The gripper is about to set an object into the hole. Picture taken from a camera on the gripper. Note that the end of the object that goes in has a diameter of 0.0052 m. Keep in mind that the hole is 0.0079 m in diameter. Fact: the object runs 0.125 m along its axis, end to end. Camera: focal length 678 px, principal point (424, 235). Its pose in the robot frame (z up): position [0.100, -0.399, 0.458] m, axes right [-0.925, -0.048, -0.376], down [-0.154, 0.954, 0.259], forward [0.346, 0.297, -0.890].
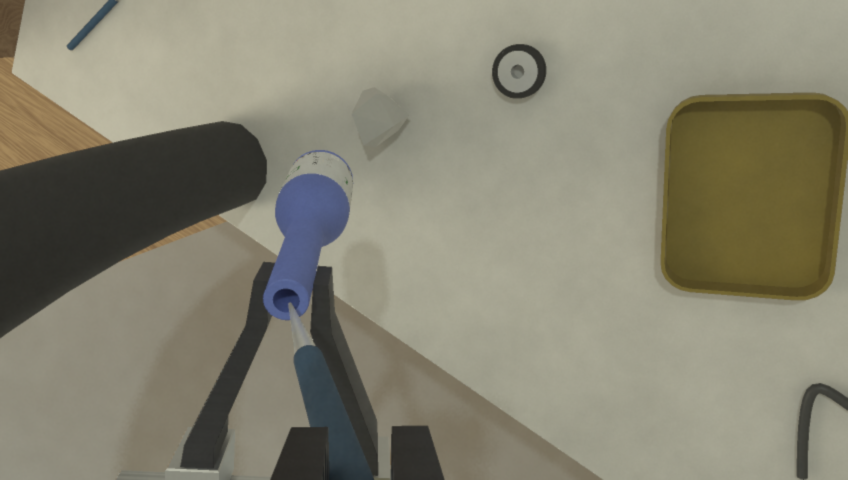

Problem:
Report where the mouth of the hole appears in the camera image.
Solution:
(286, 300)

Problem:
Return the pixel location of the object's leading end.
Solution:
(290, 304)

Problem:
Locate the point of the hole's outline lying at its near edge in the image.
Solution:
(289, 288)

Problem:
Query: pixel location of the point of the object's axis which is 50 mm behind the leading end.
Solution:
(306, 353)

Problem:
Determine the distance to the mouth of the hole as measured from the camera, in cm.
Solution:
20.4 cm

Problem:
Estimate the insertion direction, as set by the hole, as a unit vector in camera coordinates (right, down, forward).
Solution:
[-0.06, -0.36, 0.93]

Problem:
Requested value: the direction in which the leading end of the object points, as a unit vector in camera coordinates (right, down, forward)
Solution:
[-0.26, -0.12, 0.96]

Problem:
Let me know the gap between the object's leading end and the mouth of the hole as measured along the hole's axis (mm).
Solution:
4.0 mm

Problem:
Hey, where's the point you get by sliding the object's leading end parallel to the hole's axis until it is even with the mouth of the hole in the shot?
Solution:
(291, 298)

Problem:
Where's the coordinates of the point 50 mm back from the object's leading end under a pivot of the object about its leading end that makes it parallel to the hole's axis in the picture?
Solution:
(261, 407)

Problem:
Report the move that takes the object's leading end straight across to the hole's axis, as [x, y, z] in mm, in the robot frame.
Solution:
[1.5, 0.8, 0.7]

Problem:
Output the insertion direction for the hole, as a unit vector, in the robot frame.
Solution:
[0.43, -0.06, -0.90]

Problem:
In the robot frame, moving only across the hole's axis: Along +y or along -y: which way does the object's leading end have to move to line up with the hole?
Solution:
+y

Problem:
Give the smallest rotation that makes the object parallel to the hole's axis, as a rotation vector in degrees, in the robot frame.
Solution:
[-12, 11, -7]

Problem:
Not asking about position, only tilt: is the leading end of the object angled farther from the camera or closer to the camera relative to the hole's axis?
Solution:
farther

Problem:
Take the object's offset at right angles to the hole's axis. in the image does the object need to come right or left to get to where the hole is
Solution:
left

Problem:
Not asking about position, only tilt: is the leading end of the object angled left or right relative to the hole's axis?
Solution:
left

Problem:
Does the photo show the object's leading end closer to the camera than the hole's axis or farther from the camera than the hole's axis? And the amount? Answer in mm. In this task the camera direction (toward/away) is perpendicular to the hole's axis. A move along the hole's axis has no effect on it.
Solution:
closer, 1.2 mm

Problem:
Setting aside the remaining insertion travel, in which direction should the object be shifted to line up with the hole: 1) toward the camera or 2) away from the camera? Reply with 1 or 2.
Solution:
2
